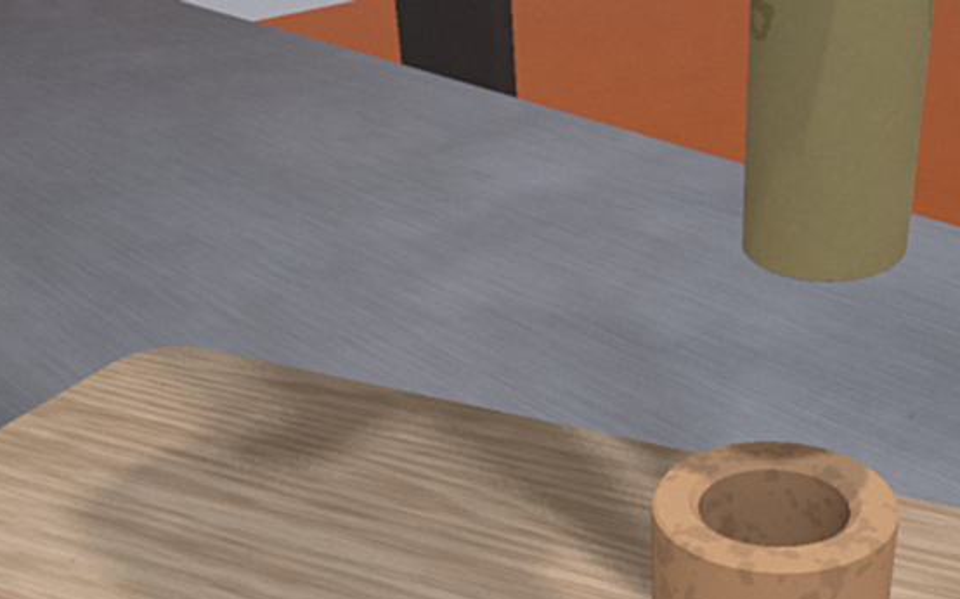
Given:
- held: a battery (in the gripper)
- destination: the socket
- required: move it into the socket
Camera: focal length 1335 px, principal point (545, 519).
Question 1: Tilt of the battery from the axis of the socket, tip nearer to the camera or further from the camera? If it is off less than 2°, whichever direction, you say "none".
further
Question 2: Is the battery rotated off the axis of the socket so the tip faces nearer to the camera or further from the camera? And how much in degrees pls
3.3° further
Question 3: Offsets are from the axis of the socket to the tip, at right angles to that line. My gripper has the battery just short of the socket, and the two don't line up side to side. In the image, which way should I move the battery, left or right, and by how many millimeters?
Left, 3 mm
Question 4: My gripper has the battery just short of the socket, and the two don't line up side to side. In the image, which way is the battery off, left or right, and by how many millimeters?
Right, 3 mm
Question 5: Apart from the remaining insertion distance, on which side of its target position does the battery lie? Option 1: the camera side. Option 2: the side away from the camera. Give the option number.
1
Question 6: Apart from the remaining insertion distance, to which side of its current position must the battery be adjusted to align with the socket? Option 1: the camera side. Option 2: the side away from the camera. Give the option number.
2
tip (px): (823, 248)
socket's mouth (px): (774, 499)
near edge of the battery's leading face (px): (821, 284)
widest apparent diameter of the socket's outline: 153 px
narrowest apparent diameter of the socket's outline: 80 px
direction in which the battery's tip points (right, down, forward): [0.06, 0.81, 0.59]
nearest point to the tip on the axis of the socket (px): (788, 240)
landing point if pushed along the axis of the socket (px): (804, 511)
